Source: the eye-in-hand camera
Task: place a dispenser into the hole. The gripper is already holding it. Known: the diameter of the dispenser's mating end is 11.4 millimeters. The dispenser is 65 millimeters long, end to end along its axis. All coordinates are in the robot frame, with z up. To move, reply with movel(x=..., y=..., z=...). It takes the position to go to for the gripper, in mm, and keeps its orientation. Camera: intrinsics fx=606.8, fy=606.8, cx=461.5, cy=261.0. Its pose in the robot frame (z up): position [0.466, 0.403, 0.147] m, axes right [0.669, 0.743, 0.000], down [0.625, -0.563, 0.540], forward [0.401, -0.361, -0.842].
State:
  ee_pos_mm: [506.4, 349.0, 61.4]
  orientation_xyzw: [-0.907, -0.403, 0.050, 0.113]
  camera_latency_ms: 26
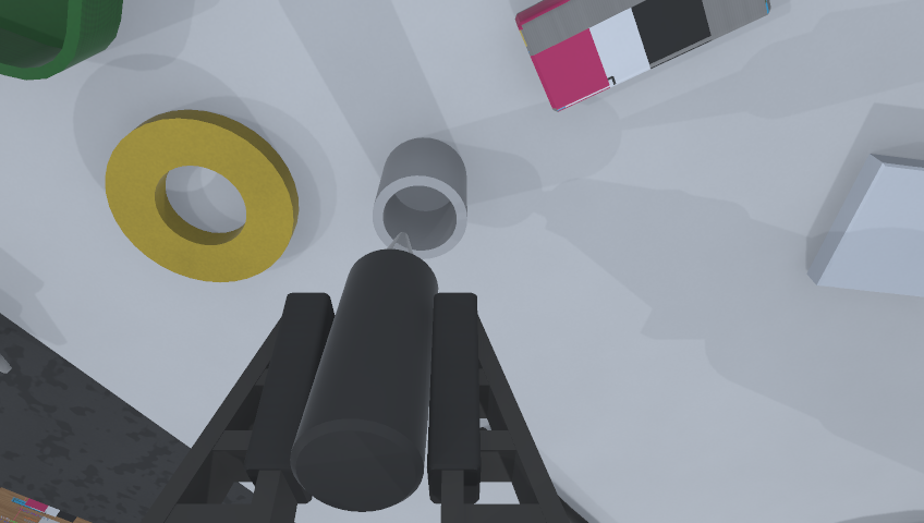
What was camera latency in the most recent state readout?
26 ms
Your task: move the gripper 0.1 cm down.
movel(x=506.4, y=349.0, z=60.4)
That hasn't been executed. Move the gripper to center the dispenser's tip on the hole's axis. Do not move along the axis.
movel(x=508.2, y=351.9, z=61.4)
